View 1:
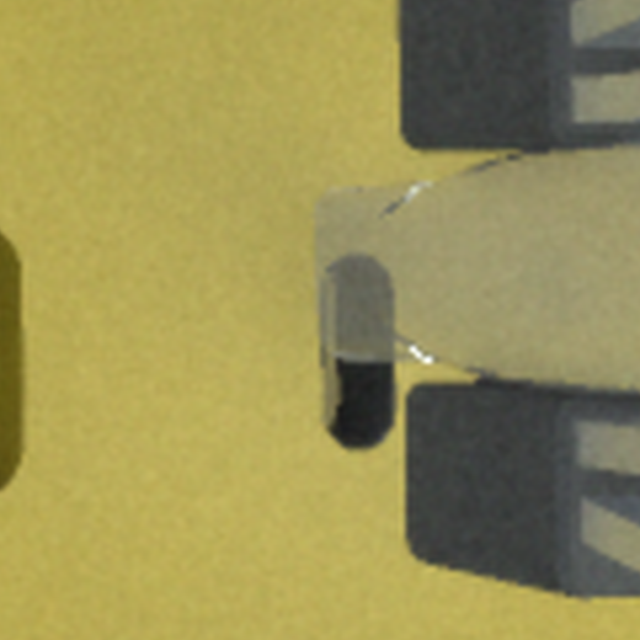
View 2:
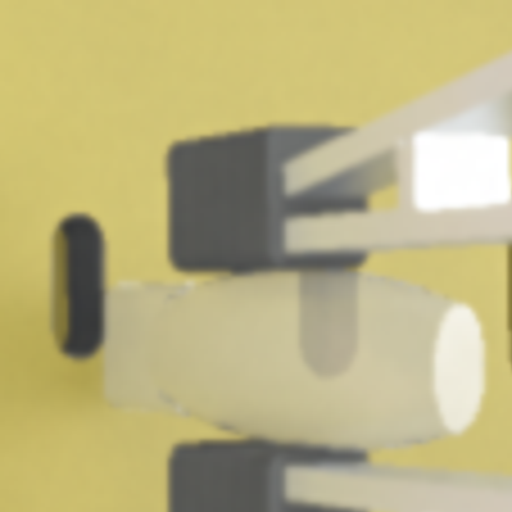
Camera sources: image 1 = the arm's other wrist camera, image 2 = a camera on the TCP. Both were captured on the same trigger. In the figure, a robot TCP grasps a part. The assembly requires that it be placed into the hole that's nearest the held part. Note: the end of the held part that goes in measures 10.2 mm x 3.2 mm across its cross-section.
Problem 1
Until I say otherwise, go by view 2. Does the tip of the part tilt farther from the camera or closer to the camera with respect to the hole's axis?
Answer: closer

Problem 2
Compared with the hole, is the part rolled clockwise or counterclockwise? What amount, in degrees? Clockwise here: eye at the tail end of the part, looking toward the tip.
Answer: 0°
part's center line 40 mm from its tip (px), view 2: (439, 367)
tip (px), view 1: (338, 273)

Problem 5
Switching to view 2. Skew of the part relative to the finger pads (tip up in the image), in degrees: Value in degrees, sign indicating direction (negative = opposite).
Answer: 2
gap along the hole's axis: 2 mm
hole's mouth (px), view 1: (358, 351)
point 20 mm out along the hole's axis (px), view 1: (556, 370)
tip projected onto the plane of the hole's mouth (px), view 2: (106, 345)
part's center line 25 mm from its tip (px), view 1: (582, 269)
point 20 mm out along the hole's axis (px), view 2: (210, 280)
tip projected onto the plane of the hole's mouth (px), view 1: (319, 272)

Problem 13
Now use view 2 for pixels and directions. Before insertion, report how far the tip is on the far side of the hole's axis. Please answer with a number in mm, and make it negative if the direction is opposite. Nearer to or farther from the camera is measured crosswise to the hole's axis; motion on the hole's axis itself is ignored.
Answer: 3

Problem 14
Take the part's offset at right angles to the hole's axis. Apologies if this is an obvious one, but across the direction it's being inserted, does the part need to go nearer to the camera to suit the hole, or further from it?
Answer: nearer
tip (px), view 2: (119, 345)
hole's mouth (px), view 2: (79, 286)
